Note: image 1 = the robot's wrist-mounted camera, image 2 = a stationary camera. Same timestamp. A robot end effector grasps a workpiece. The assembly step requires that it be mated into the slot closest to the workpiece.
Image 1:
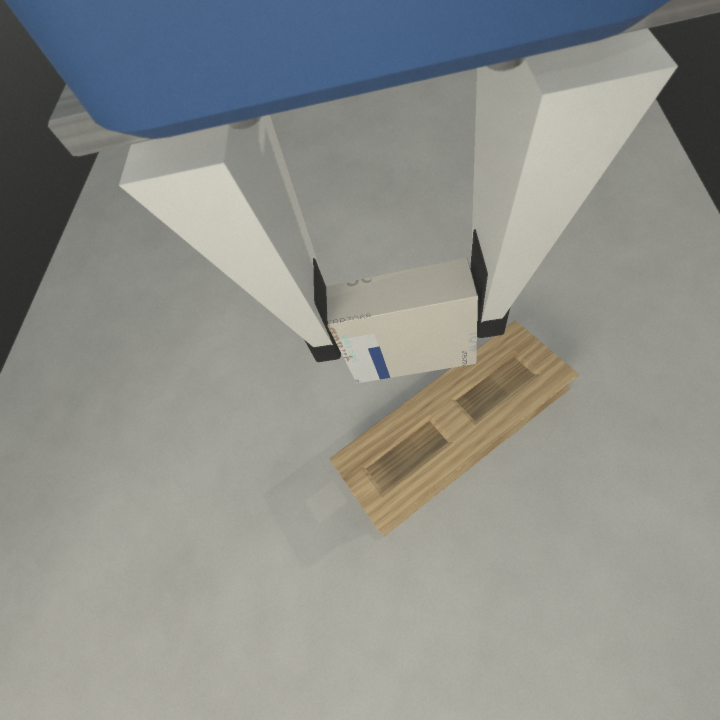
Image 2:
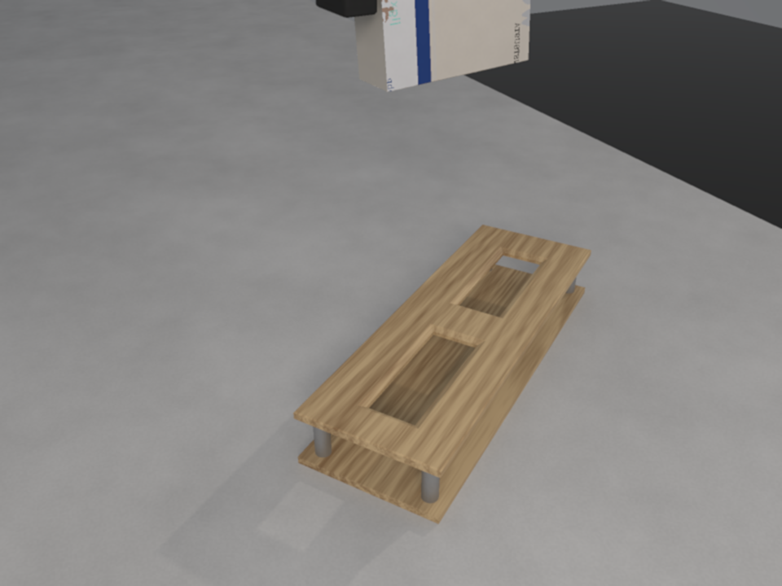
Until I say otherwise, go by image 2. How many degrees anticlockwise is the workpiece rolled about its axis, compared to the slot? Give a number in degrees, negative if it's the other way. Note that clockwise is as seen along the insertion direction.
-31
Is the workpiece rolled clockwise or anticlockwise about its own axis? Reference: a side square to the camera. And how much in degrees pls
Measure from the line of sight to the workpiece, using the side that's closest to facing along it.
33° anticlockwise
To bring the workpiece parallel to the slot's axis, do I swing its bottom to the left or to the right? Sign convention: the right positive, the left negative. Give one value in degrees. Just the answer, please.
-3
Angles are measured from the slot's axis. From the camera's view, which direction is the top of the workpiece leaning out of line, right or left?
Left
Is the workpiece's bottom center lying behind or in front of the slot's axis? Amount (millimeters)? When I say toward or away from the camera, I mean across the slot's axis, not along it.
13 mm behind
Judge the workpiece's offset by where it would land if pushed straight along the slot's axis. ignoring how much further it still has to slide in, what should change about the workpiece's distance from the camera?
make it closer
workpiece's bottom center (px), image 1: (412, 356)
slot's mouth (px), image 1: (406, 454)
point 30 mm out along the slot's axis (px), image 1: (402, 436)
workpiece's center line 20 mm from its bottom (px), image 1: (405, 324)
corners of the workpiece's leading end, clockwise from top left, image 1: (354, 349), (468, 329), (476, 363), (356, 383)
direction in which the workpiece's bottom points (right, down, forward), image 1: [0.22, 0.48, 0.85]
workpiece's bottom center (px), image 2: (445, 69)
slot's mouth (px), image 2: (425, 371)
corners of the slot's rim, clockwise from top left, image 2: (433, 328), (477, 341), (415, 422), (366, 403)
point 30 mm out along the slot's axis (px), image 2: (427, 287)
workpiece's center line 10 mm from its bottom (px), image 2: (444, 29)
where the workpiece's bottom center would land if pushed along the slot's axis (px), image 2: (435, 345)
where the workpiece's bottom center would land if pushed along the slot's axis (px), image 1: (422, 434)
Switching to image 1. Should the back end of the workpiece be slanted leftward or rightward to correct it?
It should be slanted rightward.
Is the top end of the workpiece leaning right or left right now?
Left
